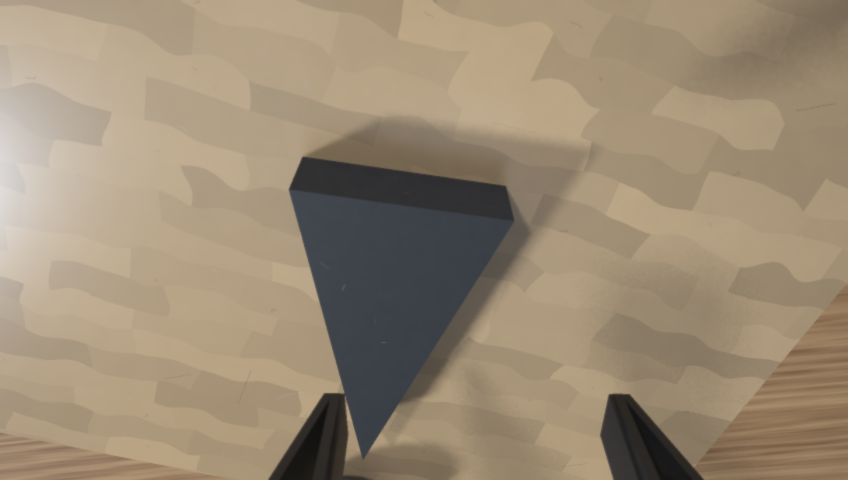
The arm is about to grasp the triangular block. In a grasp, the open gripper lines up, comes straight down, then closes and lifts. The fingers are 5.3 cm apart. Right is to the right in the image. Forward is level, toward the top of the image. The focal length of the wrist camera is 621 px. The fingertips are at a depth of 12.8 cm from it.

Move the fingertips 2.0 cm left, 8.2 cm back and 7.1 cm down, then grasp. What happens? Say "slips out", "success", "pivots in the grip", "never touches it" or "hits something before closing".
success

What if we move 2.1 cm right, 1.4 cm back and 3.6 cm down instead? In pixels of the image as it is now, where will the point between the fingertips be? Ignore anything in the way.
[540, 348]

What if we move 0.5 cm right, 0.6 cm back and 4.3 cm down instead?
[481, 309]

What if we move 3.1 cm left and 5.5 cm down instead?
[352, 265]

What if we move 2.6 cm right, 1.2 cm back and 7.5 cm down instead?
[538, 262]

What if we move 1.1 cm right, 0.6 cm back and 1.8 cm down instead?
[514, 374]

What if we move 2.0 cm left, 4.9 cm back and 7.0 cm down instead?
[397, 357]

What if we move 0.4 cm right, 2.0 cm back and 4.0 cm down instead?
[477, 356]
